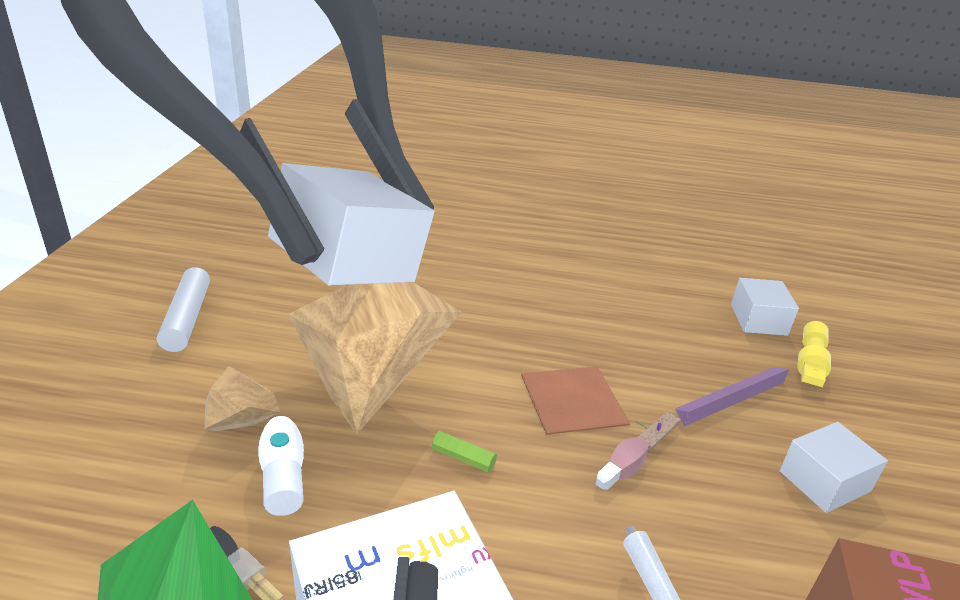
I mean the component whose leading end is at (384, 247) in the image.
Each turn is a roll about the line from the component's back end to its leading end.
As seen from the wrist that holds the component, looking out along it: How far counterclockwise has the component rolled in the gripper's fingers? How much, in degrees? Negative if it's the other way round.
+16
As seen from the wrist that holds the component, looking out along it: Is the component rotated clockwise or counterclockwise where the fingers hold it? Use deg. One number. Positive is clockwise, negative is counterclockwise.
-16
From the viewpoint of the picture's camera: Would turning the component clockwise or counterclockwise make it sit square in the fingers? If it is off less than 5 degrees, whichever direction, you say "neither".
Counterclockwise
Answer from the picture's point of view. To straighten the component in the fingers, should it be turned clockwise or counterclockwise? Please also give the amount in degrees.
Counterclockwise, 16 degrees
